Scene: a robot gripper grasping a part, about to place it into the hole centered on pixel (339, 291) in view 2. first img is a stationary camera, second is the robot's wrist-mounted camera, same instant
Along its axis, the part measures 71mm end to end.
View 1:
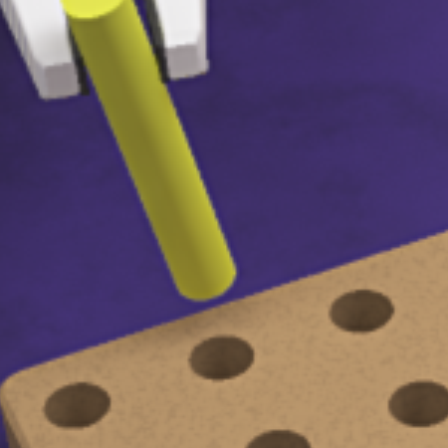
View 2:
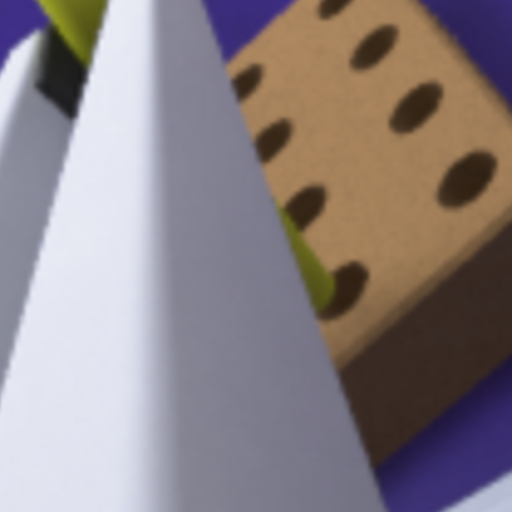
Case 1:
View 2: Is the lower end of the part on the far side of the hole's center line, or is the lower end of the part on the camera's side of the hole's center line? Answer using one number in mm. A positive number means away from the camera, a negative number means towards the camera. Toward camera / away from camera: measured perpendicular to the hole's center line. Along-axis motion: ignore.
-9.7
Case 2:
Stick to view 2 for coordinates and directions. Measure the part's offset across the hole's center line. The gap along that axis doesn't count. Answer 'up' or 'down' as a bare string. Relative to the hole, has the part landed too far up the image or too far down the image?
down
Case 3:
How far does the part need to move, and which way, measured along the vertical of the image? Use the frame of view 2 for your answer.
4.6 mm toward the top
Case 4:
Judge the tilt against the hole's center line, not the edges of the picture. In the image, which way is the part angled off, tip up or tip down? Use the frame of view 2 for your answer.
Tip down
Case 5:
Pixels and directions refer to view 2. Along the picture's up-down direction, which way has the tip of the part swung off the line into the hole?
Downward
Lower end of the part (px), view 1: (205, 276)
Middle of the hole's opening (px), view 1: (221, 357)
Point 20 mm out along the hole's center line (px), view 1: (209, 274)
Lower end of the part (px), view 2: (304, 299)
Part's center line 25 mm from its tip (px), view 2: (216, 180)
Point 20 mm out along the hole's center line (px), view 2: (258, 220)
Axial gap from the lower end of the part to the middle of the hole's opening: 10.3 mm
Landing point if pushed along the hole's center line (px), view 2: (346, 335)
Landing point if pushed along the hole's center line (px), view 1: (211, 318)
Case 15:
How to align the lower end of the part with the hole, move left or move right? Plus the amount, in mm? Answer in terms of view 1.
0.7 mm right
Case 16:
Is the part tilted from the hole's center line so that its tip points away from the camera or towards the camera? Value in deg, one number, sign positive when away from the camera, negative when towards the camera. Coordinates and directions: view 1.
6.7
